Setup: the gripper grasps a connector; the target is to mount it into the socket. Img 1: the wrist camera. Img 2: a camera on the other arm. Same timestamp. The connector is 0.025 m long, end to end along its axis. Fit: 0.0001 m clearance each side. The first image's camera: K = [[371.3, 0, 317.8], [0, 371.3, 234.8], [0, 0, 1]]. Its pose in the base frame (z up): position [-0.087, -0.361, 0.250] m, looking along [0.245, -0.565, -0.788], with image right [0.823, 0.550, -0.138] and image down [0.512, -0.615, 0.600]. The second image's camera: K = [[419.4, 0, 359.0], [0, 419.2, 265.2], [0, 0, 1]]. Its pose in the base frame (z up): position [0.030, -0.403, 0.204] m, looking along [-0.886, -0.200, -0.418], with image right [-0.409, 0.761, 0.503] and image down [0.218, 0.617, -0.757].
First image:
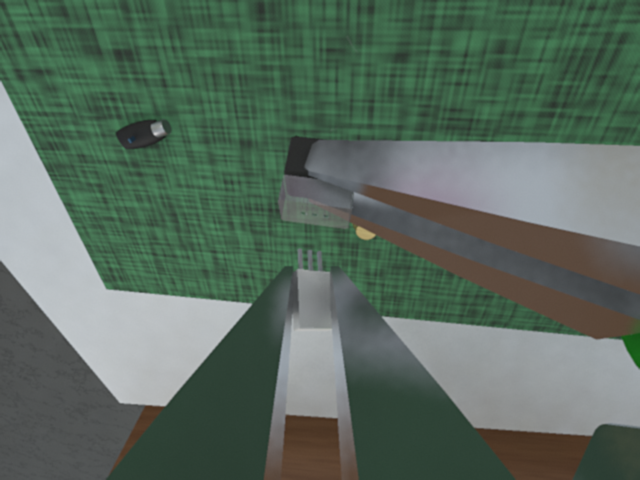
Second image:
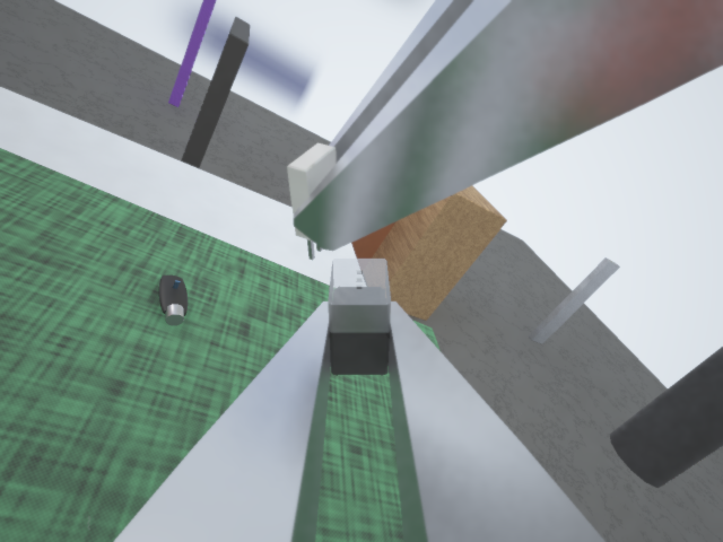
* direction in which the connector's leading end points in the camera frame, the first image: [-0.06, -0.92, 0.38]
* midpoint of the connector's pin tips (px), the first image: (309, 250)
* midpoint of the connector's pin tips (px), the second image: (319, 250)
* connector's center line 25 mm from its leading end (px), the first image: (313, 329)
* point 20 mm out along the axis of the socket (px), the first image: (304, 277)
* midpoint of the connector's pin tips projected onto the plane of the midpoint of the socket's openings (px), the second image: (321, 278)
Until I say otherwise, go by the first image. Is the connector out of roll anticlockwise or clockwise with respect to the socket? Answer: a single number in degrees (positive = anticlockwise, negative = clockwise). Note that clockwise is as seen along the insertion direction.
-27.5
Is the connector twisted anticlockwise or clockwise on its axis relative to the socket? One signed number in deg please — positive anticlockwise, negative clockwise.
-27.5
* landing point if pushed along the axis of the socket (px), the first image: (313, 227)
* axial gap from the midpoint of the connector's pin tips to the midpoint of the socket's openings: 8 mm
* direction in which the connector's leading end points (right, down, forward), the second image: [0.00, 0.74, 0.67]
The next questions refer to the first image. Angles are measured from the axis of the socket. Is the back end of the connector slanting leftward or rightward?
It slants rightward.
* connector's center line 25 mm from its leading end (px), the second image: (312, 156)
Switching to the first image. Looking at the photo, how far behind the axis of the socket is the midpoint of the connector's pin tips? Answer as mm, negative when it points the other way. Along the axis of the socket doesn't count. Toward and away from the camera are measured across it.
10
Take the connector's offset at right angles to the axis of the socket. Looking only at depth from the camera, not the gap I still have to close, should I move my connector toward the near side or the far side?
Toward the near side.
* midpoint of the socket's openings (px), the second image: (359, 279)
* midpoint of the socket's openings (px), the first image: (314, 215)
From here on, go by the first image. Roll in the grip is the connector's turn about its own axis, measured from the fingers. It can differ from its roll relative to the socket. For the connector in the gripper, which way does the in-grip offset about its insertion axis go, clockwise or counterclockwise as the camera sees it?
clockwise
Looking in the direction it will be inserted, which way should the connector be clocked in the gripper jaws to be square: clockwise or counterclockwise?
Counterclockwise
